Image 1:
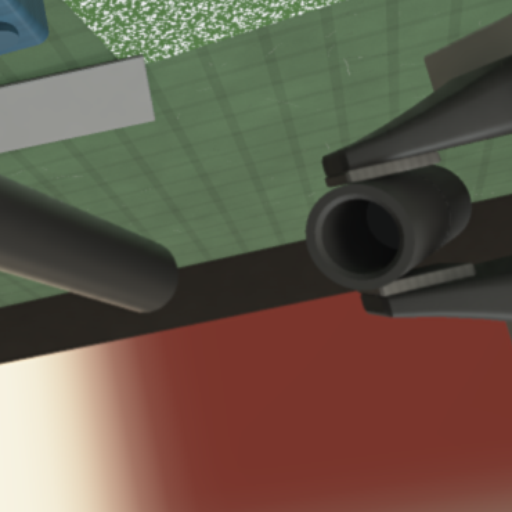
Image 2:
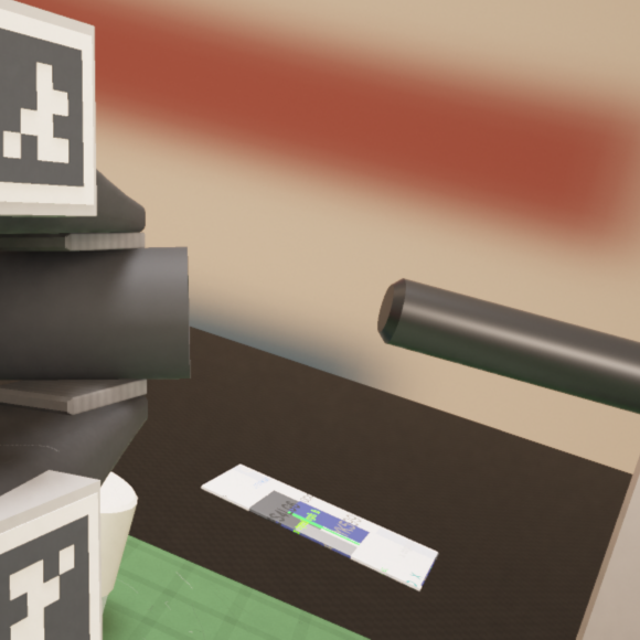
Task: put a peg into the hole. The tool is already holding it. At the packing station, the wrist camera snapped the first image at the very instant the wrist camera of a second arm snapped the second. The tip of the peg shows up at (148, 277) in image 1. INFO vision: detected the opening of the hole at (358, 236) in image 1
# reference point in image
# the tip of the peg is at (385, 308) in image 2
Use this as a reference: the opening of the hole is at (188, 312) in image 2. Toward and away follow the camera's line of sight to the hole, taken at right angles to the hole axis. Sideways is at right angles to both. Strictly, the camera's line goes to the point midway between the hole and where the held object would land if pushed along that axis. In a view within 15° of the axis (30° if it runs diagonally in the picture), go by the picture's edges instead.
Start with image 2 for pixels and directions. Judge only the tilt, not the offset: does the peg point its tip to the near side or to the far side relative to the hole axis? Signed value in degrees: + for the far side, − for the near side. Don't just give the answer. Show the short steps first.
If it were straight, the peg would be seen about 102° from end-on
It's seen about 101° from end-on
Its rear end leans 102 - 101 = 1° to the near side, so its tip points to the far side
=> 1
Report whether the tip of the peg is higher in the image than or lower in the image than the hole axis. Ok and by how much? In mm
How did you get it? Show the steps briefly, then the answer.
Tip at (385, 308), hole at (188, 312)
Gap along the axis ≈ 30.0 mm
Pushed straight in, it lands at (189, 311)
Its miss has a component of 0.9 px toward the top of the picture
Scale that way ≈ 7.05 px/mm
Offset = 0.9 / 7.05 = 0.1 mm
=> 0.1 mm higher
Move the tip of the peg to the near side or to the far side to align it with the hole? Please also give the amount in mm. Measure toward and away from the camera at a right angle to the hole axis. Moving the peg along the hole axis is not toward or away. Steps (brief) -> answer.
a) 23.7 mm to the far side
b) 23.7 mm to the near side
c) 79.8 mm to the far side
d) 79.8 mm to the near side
Image 2: tip at (385, 308), hole at (188, 312)
Image 1: tip at (148, 277), hole at (358, 236)
Let g be the gap along the axis, d the offset away from image 2's camera, and s the offset downward in image 2
s ≈ -0.1 mm
In image 2 it looks 30.2 mm out along the axis: 1.0 g + 0.01 d = 30.2
In image 1 it looks 29.0 mm out along the axis: 0.24 g + 0.92 d - 0.32 s = 29.0
Solving: g = 30.0 mm, d = 23.7 mm
=> b
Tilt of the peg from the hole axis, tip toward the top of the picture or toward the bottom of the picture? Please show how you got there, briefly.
Tip at (385, 308)
30 mm back along its center line: (583, 362)
If it were straight, that would be at (587, 305)
The difference has a component of 57.3 px toward the bottom of the picture
At about 6.68 px/mm, that's 57.3 / 6.68 = 8.6 mm
Its rear end leans asin(8.6 / 30) = 17° that way, so its tip points toward the top of the picture
=> Up
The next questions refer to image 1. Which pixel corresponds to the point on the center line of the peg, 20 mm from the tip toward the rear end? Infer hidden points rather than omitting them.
(85, 254)
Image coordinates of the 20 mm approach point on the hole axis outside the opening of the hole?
(327, 252)
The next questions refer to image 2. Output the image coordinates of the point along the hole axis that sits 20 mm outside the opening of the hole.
(346, 309)
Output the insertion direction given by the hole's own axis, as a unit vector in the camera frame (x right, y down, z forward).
[-1.00, 0.02, 0.07]
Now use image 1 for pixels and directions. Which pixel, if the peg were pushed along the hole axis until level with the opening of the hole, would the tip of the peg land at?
(218, 252)
